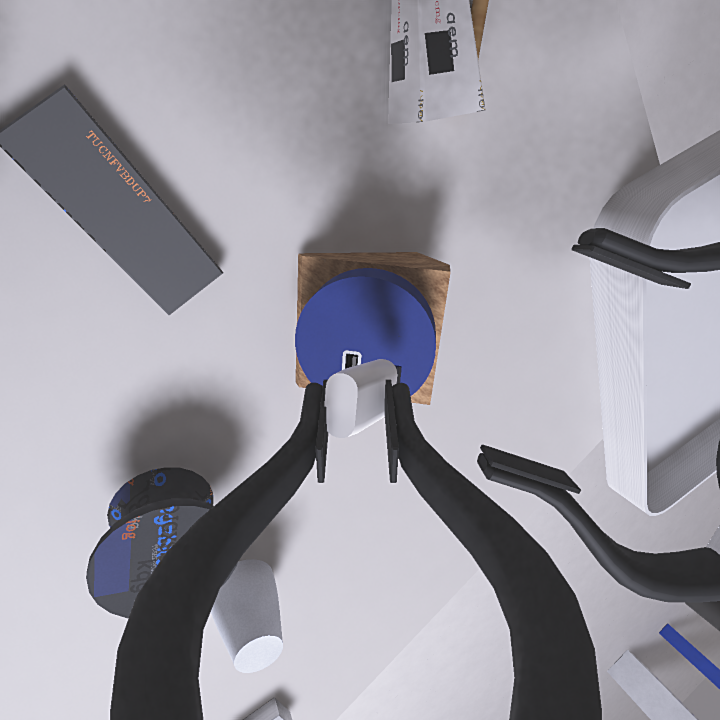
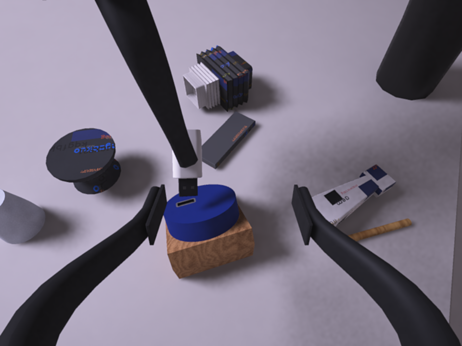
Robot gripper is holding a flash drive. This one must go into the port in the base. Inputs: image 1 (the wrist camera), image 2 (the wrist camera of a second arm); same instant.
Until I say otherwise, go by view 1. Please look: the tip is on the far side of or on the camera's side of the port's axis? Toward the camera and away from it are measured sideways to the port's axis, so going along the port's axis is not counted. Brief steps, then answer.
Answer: View 1: tip at (394,381), port at (351,368)
View 2: tip at (188,195), port at (185,202)
Let g be the gap along the axis, d the offset away from view 1's camera, and s the offset to the right in view 1
s ≈ 16.6 mm
In view 1 it looks -1.5 mm out along the axis: 0.43 g + 0.9 d - 0.1 s = -1.5
In view 2 it looks 3.7 mm out along the axis: 0.89 g + 0.1 d - 0.45 s = 3.7
Solving: g = 13.2 mm, d = -6.1 mm
=> Camera's side
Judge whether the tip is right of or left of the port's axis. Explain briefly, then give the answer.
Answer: Tip at (394,381), port at (351,368)
Gap along the axis ≈ 13.3 mm
Pushed straight in, it lands at (397,366)
Its miss has a component of 43.6 px right
Scale that way ≈ 2.62 px/mm
Offset = 43.6 / 2.62 = 16.6 mm
=> Right
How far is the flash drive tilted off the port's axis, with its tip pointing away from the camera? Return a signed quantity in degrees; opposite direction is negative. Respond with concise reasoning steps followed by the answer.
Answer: Tip at (394,381)
30 mm back along its center line: (359,397)
If it were straight, that would be at (386,425)
The difference has a component of 15.8 px towards the camera
At about 2.97 px/mm, that's 15.8 / 2.97 = 5.3 mm
Its rear end leans asin(5.3 / 30) = 10° that way, so its tip points away from the camera
=> 10
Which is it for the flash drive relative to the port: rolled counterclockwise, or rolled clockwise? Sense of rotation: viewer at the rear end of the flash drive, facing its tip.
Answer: Counterclockwise
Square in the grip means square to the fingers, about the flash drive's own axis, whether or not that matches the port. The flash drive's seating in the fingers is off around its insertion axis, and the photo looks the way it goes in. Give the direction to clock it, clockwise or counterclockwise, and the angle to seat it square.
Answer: counterclockwise, 5°
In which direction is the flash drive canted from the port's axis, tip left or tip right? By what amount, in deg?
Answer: Right, 19°
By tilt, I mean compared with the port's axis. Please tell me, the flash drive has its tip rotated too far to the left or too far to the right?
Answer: Too far to the right.
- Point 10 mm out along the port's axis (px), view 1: (346,379)
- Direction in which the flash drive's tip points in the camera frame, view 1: [0.41, -0.11, 0.91]
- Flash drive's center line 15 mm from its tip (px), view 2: (187,173)
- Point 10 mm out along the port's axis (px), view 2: (182,190)
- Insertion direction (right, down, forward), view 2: [0.18, 0.90, 0.40]
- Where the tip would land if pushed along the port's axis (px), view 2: (193,212)
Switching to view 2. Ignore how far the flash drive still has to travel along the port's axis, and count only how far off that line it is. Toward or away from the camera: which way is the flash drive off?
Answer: Toward the camera
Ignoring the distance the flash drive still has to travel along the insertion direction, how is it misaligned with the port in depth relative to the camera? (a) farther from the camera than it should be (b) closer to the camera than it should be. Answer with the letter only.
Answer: b
